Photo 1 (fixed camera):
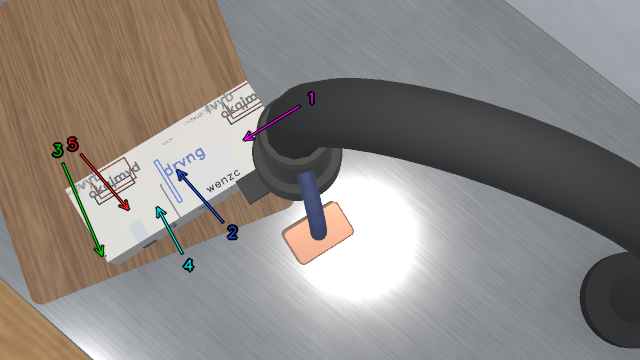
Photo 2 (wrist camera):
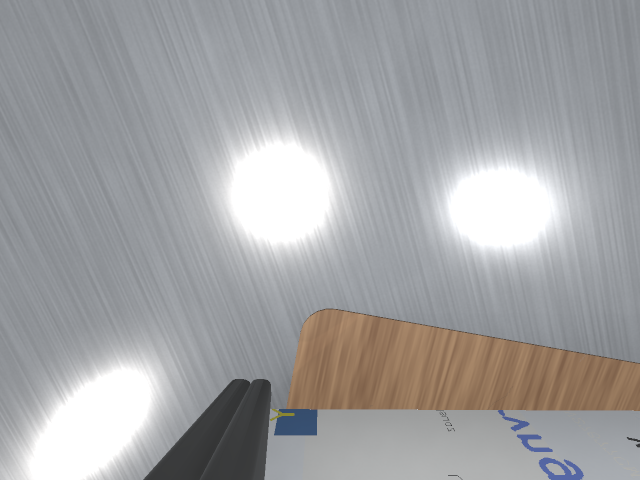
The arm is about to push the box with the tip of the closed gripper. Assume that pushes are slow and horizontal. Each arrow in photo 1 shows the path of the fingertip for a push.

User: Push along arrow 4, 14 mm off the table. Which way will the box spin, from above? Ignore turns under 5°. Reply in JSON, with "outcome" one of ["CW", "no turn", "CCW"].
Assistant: {"outcome": "CW"}
